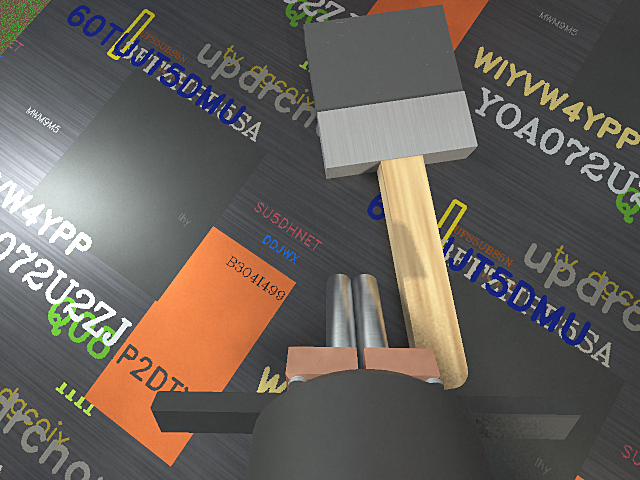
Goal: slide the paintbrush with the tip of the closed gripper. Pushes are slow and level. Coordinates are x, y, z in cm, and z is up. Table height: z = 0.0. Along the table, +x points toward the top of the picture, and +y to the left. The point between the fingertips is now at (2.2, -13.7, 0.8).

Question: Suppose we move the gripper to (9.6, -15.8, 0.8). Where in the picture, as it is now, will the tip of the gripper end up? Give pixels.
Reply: (396, 119)

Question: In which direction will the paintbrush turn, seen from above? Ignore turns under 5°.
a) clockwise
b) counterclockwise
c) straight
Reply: c
